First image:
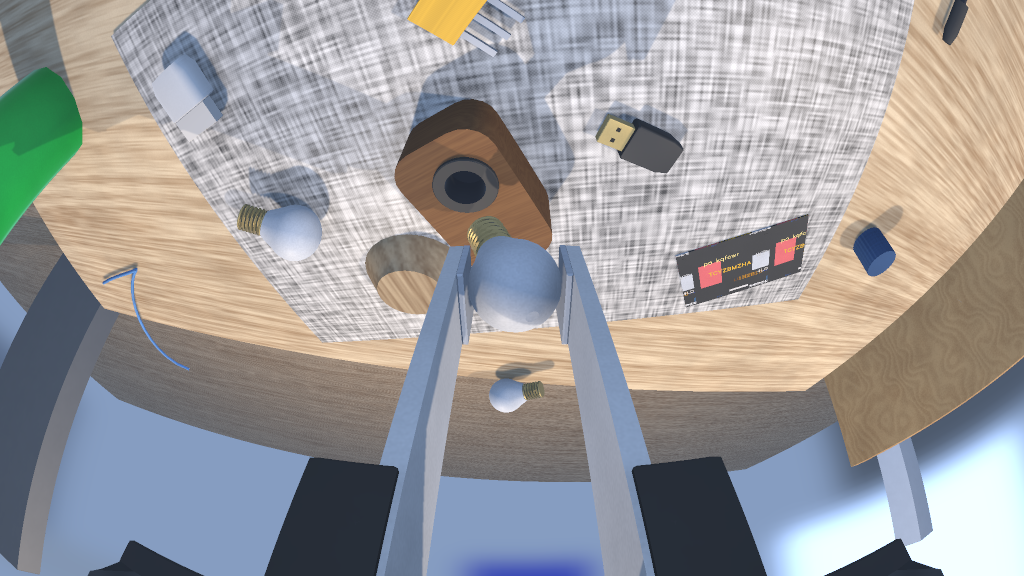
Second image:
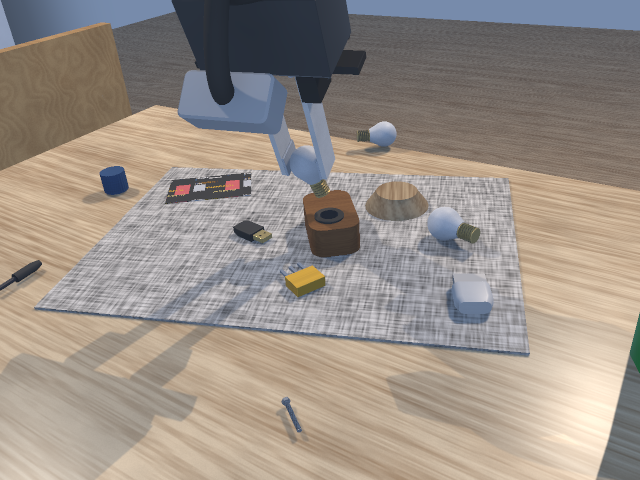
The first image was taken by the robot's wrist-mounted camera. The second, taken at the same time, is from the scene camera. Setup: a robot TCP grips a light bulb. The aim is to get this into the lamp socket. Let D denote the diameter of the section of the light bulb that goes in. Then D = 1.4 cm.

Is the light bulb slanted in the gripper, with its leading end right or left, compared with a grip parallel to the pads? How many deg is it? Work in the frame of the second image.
Right, 20°
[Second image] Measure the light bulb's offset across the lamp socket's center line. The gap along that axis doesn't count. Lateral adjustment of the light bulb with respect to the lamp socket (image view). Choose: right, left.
Right
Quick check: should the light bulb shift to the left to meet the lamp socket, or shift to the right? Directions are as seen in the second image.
It should shift to the right.
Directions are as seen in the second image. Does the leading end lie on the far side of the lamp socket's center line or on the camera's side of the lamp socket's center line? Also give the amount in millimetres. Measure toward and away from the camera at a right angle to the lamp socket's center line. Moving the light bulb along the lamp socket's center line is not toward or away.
Far side, 11.2 mm
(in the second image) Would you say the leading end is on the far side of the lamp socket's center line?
Yes
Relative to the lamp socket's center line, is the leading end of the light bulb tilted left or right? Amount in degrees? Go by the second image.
Right, 22°
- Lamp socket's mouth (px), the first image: (465, 188)
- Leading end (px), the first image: (485, 231)
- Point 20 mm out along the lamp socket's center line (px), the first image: (459, 223)
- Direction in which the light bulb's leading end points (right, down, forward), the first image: [-0.34, -0.63, 0.70]
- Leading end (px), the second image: (323, 193)
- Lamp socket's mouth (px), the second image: (329, 214)
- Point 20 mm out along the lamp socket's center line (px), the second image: (327, 193)
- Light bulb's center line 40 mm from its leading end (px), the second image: (301, 153)
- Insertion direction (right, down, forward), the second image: [0.06, 0.85, 0.52]
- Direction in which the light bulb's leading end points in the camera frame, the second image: [0.43, 0.76, 0.49]
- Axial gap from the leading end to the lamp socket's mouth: 14.6 mm
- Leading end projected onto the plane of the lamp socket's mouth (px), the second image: (324, 208)
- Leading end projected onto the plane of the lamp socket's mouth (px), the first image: (486, 206)
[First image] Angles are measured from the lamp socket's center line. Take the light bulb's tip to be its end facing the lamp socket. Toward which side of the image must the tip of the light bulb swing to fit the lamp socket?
Right
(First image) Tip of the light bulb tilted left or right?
Left
